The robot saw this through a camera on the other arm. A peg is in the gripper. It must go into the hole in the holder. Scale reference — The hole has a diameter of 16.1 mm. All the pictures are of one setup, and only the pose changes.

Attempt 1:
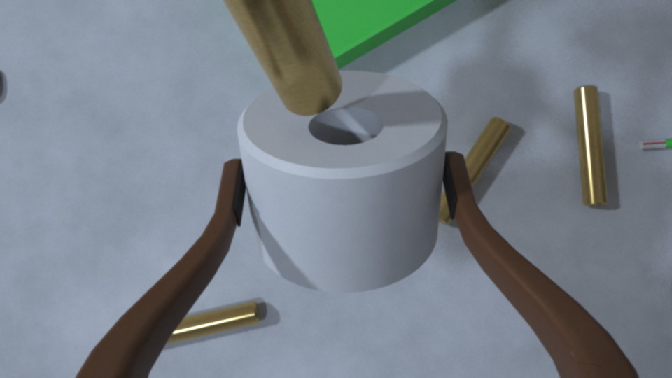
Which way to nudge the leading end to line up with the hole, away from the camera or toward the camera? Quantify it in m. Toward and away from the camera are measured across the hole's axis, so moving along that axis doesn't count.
0.001 m toward

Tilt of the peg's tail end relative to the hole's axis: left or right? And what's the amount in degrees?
12° left

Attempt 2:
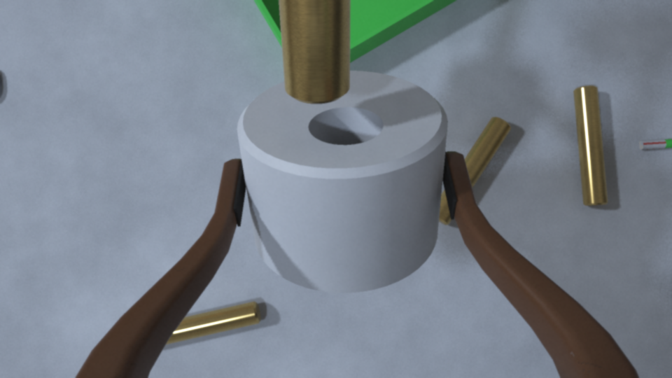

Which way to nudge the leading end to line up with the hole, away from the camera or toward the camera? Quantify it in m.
0.001 m away

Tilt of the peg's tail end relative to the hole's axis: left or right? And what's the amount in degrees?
2° right

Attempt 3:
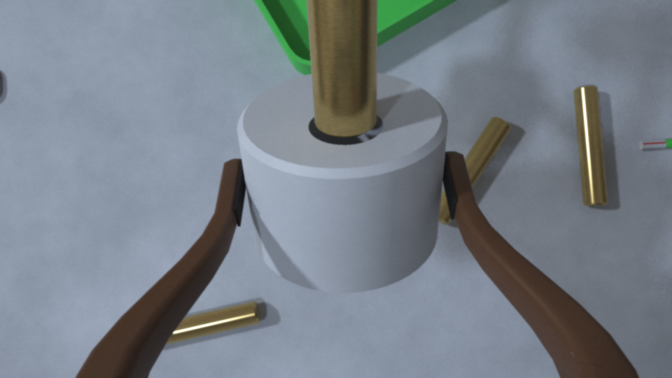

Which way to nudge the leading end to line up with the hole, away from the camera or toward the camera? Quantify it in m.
0.000 m

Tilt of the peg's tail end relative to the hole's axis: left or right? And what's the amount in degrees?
0°

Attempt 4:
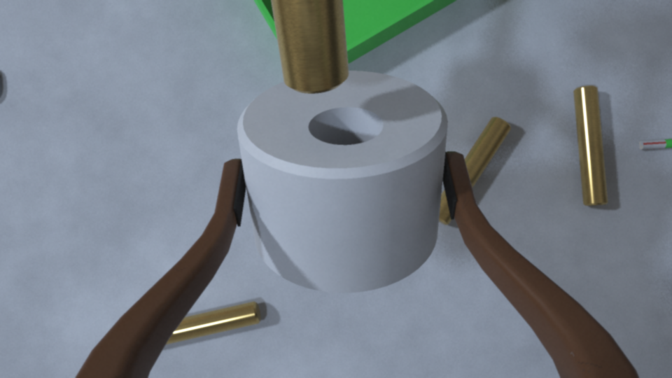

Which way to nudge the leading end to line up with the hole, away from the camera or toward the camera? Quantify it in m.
0.000 m

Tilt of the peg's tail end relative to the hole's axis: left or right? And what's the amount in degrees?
3° left

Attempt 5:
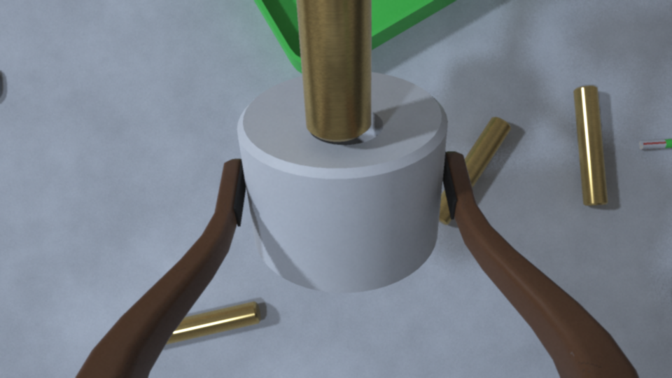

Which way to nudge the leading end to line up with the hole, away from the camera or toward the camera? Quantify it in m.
0.006 m away

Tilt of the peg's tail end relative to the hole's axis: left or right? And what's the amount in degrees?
0°

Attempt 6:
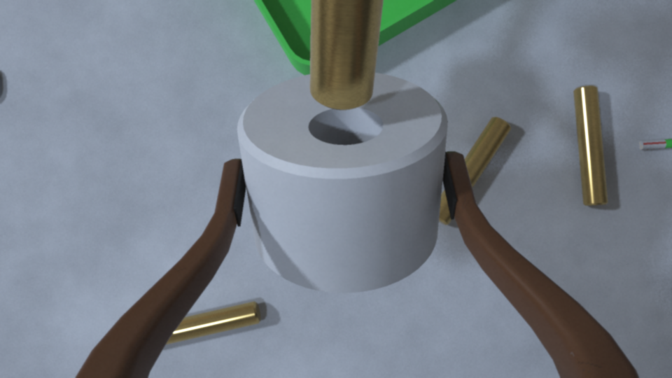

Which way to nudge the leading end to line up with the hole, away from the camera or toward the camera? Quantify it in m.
0.002 m toward

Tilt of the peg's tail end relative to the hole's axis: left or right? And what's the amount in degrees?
5° right
